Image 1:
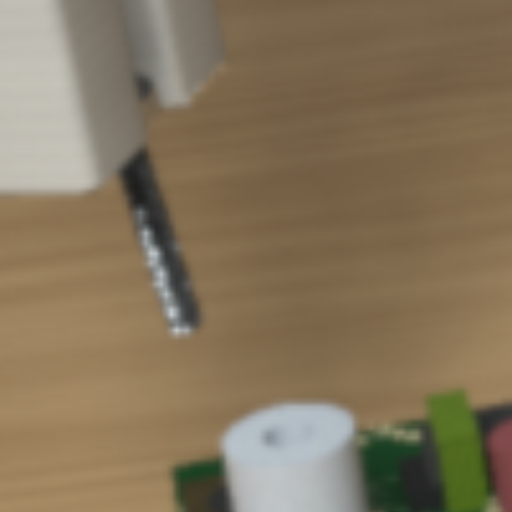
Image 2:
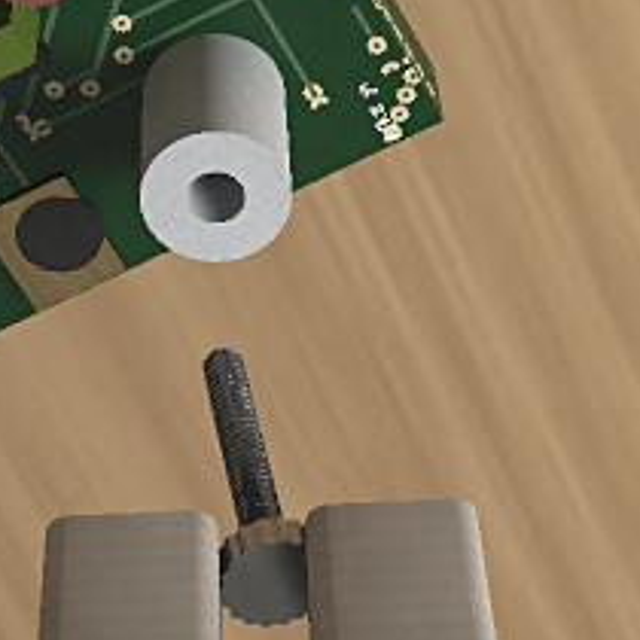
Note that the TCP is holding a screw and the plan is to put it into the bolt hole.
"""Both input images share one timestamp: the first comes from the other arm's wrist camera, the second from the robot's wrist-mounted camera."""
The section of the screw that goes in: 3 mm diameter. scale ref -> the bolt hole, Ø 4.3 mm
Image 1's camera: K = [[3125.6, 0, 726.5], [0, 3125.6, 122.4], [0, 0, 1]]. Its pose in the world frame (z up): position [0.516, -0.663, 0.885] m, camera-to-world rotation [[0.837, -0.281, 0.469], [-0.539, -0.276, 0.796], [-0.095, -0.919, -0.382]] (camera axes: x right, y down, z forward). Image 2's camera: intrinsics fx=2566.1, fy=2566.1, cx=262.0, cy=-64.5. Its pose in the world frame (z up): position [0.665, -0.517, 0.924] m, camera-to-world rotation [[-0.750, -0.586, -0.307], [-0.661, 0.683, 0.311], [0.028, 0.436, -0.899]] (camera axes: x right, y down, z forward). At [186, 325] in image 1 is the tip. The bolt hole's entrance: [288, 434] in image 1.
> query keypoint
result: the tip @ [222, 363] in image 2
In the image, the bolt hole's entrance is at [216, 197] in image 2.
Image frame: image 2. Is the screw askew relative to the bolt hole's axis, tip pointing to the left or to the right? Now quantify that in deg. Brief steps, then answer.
Tip at [222, 363]
20 mm back along its center line: [270, 562]
If it were straight, that would be at [226, 549]
The difference has a component of 43.1 px to the right
At about 15.87 px/mm, that's 43.1 / 15.87 = 2.7 mm
Its back end leans asin(2.7 / 20) = 8° that way, so its tip points to the left
So: 8° left

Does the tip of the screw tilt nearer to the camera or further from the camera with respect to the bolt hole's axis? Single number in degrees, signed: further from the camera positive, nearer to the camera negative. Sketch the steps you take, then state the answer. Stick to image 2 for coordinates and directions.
If it were straight, the screw would be seen about 35° from end-on
It's seen about 40° from end-on
Its back end leans 40 - 35 = 5° further from the camera, so its tip points nearer to the camera
So: -5

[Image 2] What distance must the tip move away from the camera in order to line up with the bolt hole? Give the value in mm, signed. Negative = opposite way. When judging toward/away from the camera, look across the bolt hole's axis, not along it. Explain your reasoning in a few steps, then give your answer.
Image 2: tip at [222, 363], bolt hole at [216, 197]
Image 1: tip at [186, 325], bolt hole at [288, 434]
Let g be the gap along the axis, d the offset away from image 2's camera, and s the offset to the right in image 2
s ≈ 0.2 mm
In image 2 it looks 11.5 mm out along the axis: 0.53 g + 0.85 d = 11.5
In image 1 it looks 10.3 mm out along the axis: 0.89 g + 0.21 d - 0.4 s = 10.3
Solving: g = 9.9 mm, d = 7.3 mm
So: -7.3

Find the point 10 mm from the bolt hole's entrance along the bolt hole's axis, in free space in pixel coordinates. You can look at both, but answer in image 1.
[270, 326]

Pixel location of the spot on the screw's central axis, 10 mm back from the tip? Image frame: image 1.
[152, 223]

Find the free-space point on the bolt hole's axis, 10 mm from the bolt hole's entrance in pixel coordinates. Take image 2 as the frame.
[217, 274]

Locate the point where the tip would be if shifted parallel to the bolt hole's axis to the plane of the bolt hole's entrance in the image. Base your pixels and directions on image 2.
[220, 284]

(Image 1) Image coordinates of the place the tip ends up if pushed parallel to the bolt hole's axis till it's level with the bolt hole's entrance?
[205, 431]
